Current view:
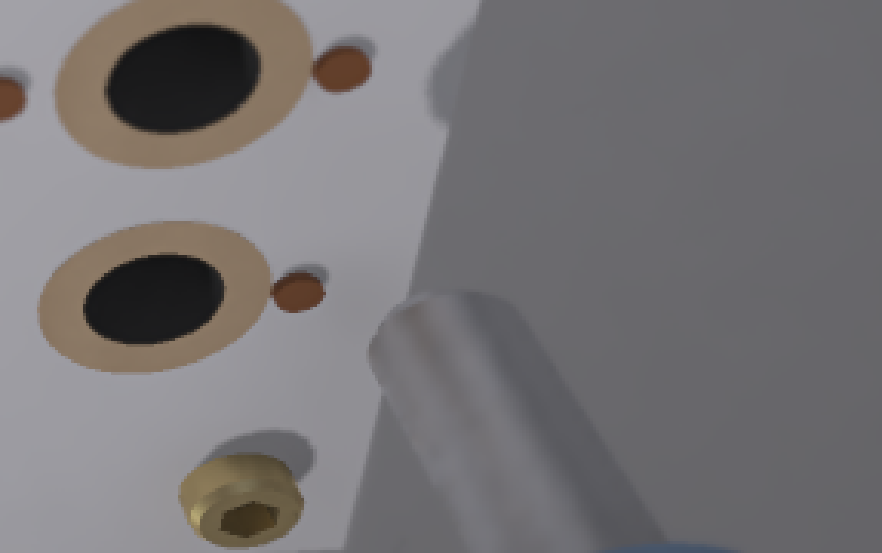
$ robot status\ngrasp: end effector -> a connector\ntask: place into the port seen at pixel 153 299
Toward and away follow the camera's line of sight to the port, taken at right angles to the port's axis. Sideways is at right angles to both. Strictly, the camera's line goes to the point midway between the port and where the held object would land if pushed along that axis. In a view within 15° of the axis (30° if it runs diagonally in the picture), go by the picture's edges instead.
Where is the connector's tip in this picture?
(434, 322)

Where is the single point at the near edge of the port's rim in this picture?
(130, 259)

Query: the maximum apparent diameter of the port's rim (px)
144 px

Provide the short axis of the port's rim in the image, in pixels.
88 px

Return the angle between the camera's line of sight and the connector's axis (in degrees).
58.2°

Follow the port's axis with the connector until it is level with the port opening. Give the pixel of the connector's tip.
(369, 213)

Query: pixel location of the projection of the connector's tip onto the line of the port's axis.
(200, 410)

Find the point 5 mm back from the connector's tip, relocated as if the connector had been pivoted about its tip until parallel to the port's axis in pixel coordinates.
(509, 450)

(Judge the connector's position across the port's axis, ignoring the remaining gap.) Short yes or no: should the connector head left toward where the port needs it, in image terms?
Yes

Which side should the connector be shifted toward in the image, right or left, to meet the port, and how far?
Left, 9.0 mm

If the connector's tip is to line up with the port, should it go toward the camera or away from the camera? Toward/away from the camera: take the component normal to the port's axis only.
away

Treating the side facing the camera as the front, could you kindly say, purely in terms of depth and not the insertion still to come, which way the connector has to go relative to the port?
Toward the back
